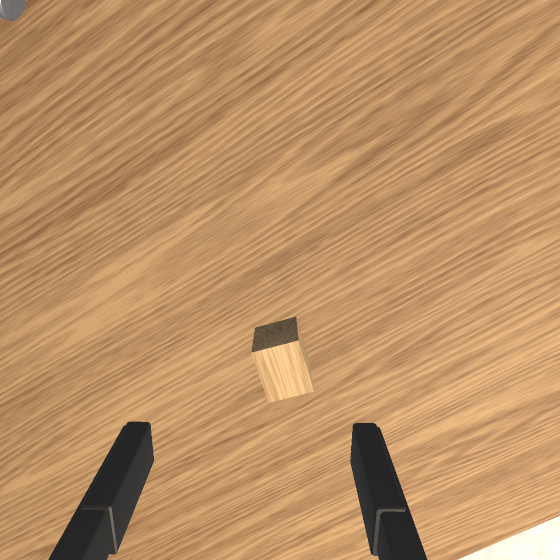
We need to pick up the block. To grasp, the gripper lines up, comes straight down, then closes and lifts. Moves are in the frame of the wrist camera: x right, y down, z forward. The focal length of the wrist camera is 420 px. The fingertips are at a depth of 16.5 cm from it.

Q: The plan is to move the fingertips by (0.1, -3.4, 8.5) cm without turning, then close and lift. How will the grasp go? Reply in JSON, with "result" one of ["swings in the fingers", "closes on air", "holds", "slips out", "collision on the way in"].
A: {"result": "slips out"}

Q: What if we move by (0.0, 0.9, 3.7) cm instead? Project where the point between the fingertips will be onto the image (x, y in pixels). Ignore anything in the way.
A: (257, 431)

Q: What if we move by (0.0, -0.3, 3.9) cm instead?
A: (257, 404)

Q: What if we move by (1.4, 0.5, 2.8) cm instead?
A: (285, 429)

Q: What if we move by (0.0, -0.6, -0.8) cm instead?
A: (250, 435)

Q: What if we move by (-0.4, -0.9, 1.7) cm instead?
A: (244, 406)

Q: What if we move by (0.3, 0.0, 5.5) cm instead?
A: (264, 401)

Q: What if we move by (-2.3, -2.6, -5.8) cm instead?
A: (146, 430)

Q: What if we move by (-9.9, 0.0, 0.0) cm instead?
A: (0, 442)
